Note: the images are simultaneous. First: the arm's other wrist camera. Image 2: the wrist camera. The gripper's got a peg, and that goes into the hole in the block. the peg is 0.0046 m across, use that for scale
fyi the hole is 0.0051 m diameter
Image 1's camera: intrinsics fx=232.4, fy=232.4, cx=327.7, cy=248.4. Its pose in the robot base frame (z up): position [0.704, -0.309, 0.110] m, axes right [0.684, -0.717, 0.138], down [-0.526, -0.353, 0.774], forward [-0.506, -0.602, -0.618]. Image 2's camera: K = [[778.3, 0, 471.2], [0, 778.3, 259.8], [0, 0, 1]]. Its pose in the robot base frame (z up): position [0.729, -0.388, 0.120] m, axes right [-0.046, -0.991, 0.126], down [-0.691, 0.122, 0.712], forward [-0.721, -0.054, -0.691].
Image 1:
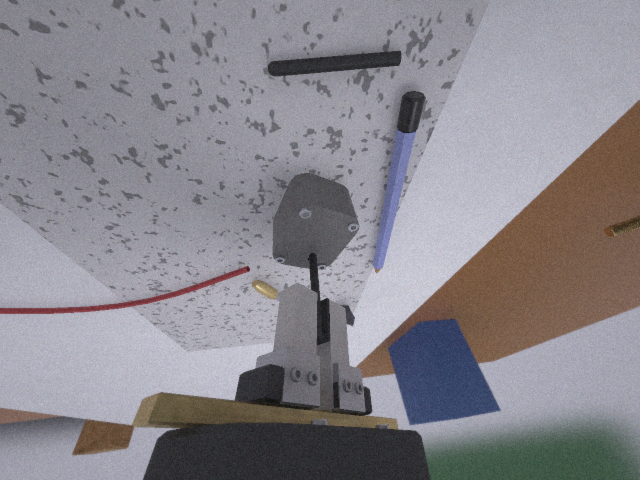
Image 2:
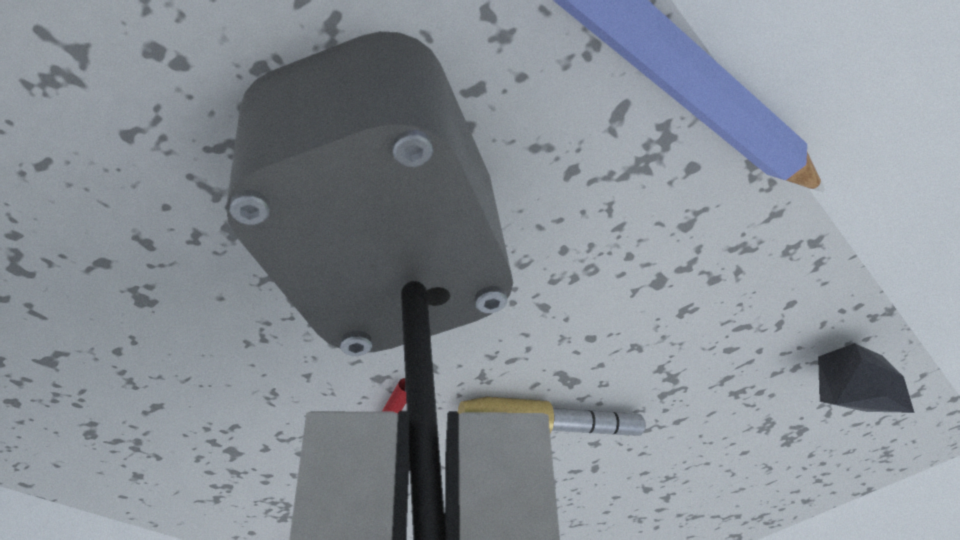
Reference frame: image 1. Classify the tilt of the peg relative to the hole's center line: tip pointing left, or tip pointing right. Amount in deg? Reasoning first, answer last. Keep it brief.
Tip at [312, 253]
50 mm back along its center line: [319, 341]
If it were straight, that would be at [323, 341]
The difference has a component of 4.3 px left
At about 2.24 px/mm, that's 4.3 / 2.24 = 1.9 mm
Its back end leans asin(1.9 / 50) = 2° that way, so its tip points right
Final answer: right, 2°

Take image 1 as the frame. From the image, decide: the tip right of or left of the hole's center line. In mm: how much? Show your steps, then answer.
Tip at [312, 253], hole at [311, 258]
Gap along the axis ≈ 0.9 mm
Pushed straight in, it lands at [312, 252]
Its miss has a component of 1.5 px right
Scale that way ≈ 1.69 px/mm
Offset = 1.5 / 1.69 = 0.9 mm
Final answer: right, 0.9 mm

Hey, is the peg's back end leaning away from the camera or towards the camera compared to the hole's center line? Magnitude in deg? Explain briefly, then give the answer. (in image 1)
If it were straight, the peg would be seen about 52° from end-on
It's seen about 52° from end-on
Its back end leans 52 - 52 = 0°
Final answer: 0°

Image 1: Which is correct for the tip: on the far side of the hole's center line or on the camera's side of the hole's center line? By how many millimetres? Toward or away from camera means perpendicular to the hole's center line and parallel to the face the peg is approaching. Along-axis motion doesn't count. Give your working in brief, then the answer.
Image 1: tip at [312, 253], hole at [311, 258]
Image 2: tip at [413, 284], hole at [436, 296]
Let g be the gap along the axis, d the offset away from image 1's camera, and s the offset to the right in image 1
s ≈ 0.9 mm
In image 1 it looks -3.0 mm out along the axis: 0.81 g + 0.59 d = -3.0
In image 2 it looks -3.7 mm across the axis (right is positive): 0.7 d + 0.71 s = -3.7
Solving: g = 0.8 mm, d = -6.2 mm
Final answer: camera's side, 6.2 mm
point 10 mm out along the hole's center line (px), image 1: [313, 272]
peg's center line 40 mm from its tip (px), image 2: [427, 497]
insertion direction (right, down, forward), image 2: [-0.13, -0.71, 0.69]
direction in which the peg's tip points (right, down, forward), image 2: [-0.10, -0.73, 0.67]
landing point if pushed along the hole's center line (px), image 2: [413, 280]

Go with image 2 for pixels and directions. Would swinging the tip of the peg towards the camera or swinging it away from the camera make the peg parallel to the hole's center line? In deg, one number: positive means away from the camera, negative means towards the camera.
2
